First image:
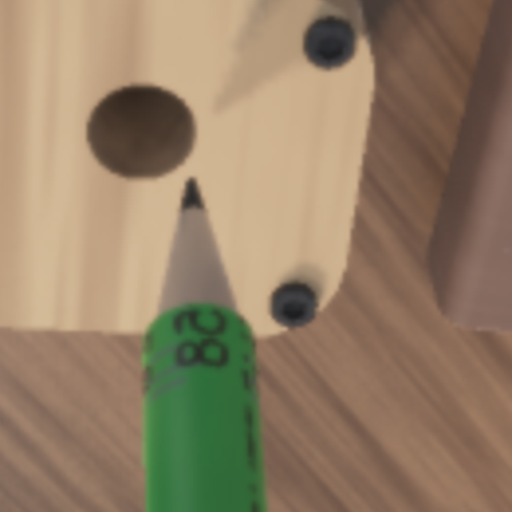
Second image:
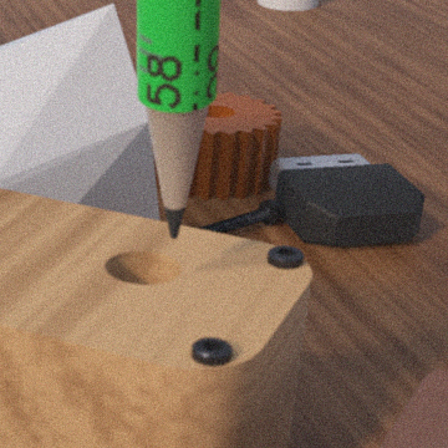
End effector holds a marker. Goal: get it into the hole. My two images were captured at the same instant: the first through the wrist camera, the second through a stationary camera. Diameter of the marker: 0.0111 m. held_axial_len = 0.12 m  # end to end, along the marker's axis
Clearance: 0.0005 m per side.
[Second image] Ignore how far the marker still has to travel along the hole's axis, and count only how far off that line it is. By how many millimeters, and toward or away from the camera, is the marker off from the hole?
3 mm toward the camera.

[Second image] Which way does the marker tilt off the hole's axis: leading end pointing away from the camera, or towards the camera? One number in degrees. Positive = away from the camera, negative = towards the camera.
9

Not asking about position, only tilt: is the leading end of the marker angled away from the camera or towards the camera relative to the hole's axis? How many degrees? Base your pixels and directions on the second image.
away, 9°

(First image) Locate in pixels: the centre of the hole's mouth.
(141, 132)

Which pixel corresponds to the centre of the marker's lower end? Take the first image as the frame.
(191, 181)

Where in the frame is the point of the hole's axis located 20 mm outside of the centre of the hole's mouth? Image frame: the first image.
(145, 234)

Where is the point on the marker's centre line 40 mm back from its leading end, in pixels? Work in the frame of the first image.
(204, 469)

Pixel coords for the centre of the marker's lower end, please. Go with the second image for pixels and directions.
(174, 237)

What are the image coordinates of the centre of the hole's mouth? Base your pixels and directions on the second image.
(143, 267)

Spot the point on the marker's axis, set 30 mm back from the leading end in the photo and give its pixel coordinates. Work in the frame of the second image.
(177, 52)

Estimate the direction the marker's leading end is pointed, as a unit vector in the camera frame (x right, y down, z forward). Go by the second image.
[0.06, 0.77, 0.63]

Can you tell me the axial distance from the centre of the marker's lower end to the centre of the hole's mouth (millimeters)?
7 mm

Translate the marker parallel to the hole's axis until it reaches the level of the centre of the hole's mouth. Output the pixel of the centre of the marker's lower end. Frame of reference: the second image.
(171, 278)

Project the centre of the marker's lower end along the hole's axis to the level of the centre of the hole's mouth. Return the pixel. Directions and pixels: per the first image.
(188, 147)

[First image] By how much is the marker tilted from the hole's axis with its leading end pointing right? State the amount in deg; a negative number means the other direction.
1
